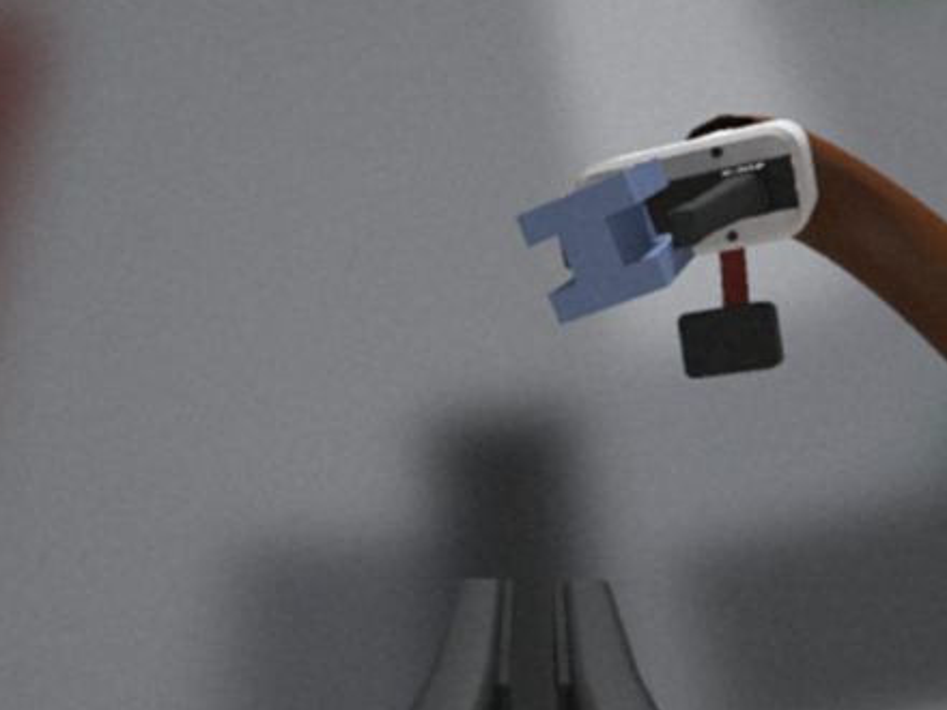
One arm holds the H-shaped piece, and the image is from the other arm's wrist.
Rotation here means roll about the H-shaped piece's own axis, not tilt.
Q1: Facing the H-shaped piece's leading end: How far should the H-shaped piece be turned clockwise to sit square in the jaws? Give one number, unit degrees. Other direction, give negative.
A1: 10
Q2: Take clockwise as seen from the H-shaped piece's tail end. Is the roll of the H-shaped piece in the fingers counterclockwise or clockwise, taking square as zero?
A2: Clockwise
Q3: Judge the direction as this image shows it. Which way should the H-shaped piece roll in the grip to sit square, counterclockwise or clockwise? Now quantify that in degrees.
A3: 10° clockwise
